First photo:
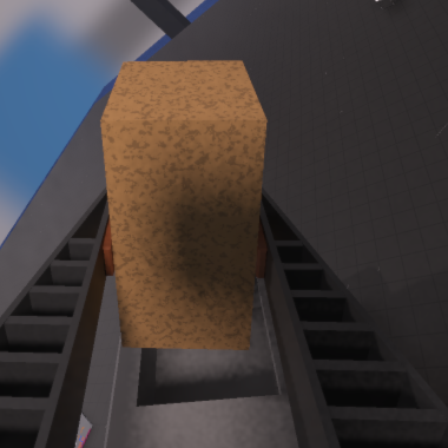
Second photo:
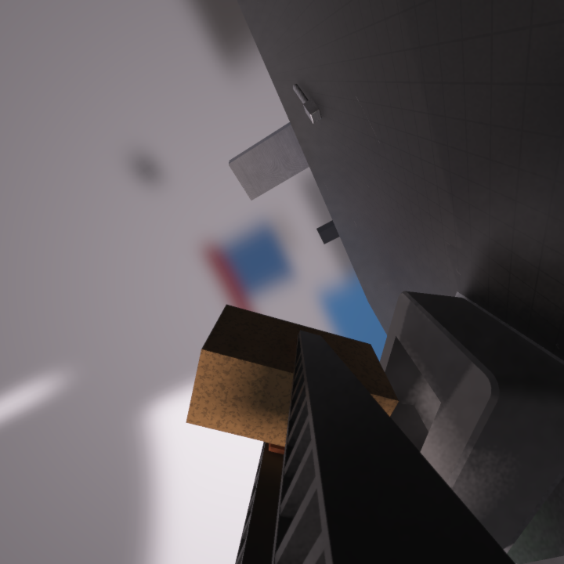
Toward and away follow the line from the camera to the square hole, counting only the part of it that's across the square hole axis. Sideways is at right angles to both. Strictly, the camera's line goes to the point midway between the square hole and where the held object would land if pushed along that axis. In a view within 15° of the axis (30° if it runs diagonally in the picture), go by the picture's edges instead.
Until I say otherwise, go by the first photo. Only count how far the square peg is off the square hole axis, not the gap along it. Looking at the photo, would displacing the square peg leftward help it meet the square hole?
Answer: No
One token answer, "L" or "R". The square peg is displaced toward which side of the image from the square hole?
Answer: L
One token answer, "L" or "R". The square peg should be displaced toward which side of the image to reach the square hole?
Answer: R
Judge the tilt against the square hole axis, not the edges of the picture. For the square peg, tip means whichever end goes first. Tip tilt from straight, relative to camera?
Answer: 2.5° away from the camera.
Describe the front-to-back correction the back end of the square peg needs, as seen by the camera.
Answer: Leaning away from the camera
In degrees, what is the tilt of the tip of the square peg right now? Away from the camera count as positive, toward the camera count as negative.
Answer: +2.5°
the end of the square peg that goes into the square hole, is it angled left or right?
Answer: left
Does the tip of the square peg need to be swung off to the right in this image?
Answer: Yes.
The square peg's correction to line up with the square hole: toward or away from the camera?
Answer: Toward
